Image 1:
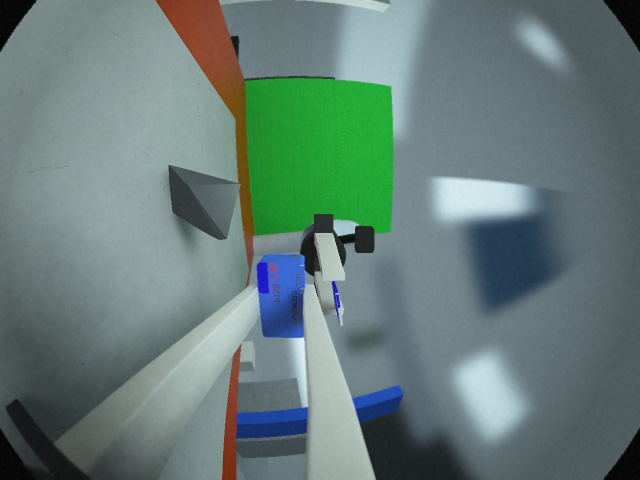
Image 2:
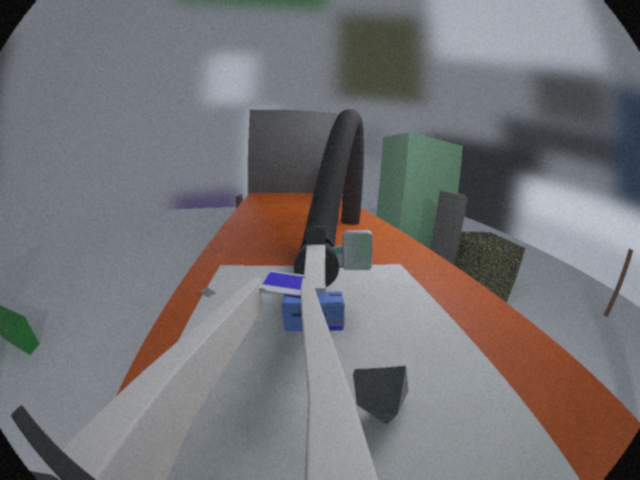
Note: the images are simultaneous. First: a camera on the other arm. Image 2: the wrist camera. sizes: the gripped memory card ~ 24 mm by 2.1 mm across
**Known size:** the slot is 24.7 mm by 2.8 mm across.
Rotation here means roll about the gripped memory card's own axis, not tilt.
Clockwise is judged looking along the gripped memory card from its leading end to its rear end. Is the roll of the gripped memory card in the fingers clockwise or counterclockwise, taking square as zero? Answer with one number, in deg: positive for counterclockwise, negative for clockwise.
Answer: +9
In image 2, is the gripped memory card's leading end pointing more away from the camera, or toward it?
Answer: Away
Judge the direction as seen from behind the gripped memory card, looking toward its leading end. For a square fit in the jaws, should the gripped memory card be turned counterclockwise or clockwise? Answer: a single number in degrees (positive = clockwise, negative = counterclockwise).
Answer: -9
